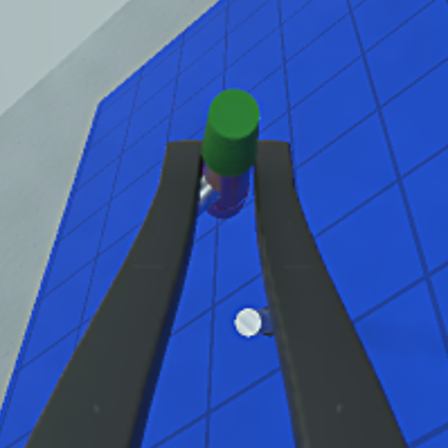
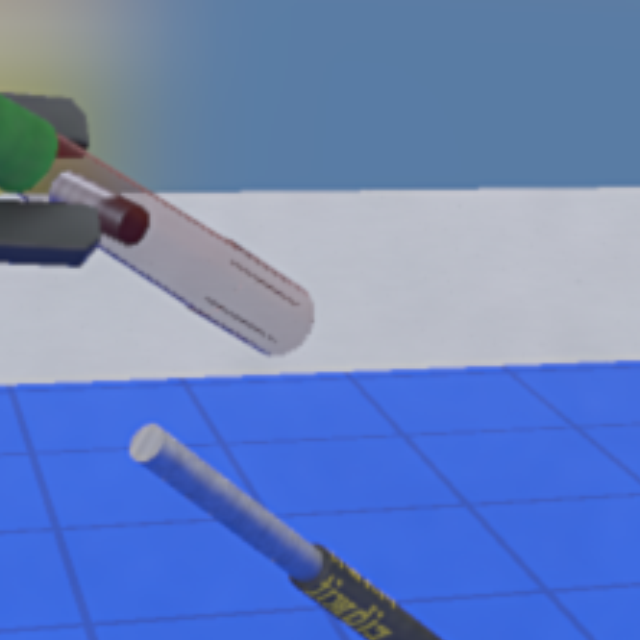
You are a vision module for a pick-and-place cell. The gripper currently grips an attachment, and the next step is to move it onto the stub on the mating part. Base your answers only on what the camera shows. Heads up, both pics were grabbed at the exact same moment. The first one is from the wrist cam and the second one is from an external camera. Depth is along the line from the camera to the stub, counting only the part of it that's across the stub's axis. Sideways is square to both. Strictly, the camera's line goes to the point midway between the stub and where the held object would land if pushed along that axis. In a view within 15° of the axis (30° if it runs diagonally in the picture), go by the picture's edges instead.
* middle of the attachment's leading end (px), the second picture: (282, 320)
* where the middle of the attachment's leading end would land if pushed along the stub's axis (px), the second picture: (308, 344)
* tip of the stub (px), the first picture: (248, 322)
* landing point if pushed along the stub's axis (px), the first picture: (228, 200)
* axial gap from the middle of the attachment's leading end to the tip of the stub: 8 mm

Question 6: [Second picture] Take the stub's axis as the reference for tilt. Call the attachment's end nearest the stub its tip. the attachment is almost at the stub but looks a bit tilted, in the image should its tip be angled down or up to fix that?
its tip should be angled down.

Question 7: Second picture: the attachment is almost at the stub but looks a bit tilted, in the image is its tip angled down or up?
its tip is angled up.
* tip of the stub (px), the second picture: (146, 442)
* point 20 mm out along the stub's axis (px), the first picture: (236, 323)

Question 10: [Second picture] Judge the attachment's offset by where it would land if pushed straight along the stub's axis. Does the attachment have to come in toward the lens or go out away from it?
out

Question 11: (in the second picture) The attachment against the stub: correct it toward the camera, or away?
away
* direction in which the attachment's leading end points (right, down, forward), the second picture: [0.50, 0.38, 0.78]
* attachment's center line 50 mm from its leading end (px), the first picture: (227, 162)
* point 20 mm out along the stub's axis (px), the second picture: (71, 385)
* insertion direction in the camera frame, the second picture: [0.52, 0.53, 0.67]

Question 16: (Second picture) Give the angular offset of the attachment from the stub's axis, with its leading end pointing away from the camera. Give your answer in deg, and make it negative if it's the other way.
8.4
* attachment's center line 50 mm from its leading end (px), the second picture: (89, 197)
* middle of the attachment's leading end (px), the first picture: (223, 196)
